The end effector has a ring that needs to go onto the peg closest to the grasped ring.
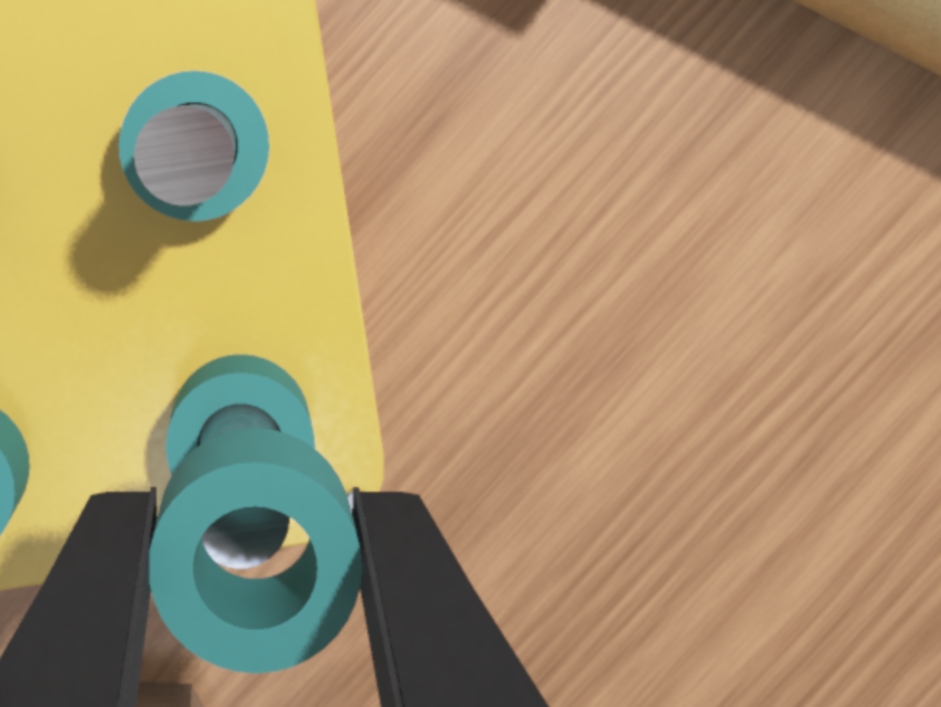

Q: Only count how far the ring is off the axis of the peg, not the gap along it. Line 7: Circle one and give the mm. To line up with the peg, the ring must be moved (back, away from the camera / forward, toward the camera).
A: Back, away from the camera, 2.7 mm
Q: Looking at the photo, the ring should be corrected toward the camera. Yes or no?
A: No
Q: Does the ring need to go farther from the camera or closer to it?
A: Farther from the camera, by 2.7 mm.
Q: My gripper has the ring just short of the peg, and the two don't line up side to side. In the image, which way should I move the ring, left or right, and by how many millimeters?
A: Left, 1.7 mm
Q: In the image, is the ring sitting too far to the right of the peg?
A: Yes
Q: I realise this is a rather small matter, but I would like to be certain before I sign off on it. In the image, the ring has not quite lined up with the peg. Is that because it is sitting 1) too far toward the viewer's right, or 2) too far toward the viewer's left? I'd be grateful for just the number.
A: 1
